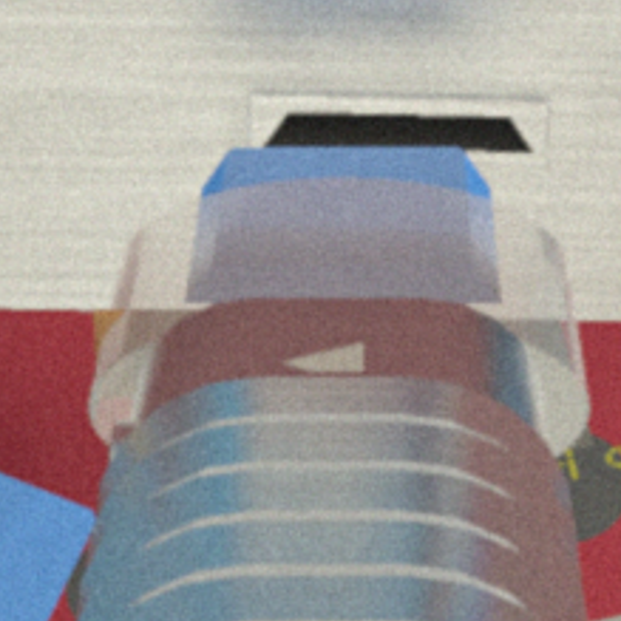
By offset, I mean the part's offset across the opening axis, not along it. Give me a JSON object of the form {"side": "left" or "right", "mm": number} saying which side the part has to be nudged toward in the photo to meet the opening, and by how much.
{"side": "right", "mm": 5.1}
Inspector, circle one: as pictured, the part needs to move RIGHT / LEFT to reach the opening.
Right
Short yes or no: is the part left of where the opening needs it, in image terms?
Yes
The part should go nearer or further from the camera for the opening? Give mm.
Further, 3.7 mm.
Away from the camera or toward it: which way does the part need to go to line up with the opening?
away
